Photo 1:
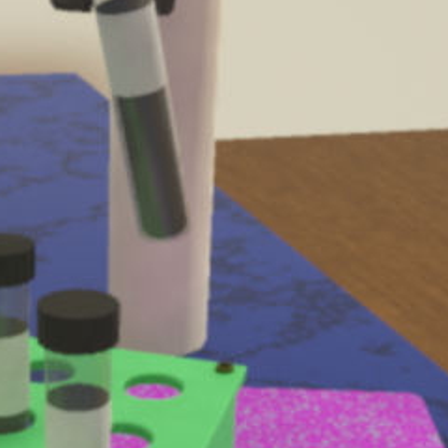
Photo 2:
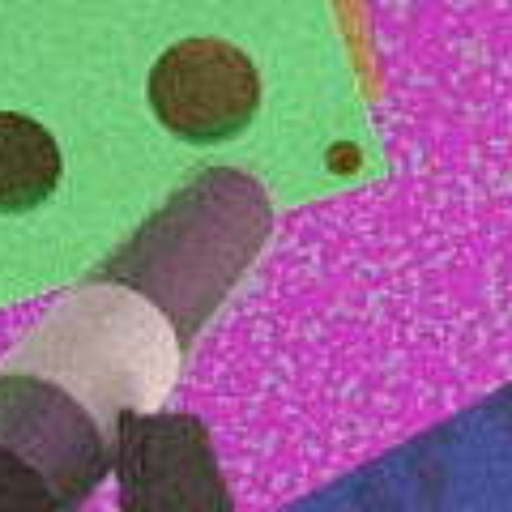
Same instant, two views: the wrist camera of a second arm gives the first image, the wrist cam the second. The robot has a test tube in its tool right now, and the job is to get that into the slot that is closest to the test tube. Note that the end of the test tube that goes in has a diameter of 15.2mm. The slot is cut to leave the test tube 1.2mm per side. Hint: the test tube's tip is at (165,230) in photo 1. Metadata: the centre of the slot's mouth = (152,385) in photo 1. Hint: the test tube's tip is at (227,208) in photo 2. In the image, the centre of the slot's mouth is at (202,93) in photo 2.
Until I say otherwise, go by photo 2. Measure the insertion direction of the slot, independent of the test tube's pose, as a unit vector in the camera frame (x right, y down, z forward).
[0.12, -0.46, 0.88]
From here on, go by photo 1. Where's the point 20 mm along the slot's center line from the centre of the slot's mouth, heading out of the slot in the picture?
(154,321)
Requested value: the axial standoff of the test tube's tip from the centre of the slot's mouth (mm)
46.2
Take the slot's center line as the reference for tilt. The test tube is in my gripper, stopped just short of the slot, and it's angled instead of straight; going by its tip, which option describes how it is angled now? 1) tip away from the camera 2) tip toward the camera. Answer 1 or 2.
1
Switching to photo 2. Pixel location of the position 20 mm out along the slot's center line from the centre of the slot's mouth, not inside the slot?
(198,138)
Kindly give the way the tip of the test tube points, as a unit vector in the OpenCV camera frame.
[0.38, -0.40, 0.83]
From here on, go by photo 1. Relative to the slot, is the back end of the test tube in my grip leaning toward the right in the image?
No
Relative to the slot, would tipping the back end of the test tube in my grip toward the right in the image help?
Yes
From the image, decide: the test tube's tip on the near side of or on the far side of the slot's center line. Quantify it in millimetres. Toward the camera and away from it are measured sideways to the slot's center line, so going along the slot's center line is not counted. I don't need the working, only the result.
3.7 mm to the far side
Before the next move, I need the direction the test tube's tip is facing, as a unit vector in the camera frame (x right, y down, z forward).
[0.18, 0.87, 0.47]
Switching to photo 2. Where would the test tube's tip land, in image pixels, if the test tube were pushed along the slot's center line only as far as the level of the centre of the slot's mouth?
(232,93)
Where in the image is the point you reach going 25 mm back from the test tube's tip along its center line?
(167,281)
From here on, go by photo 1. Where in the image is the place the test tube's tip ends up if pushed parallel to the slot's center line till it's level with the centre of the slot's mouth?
(162,380)
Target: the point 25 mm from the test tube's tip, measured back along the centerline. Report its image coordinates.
(151,151)
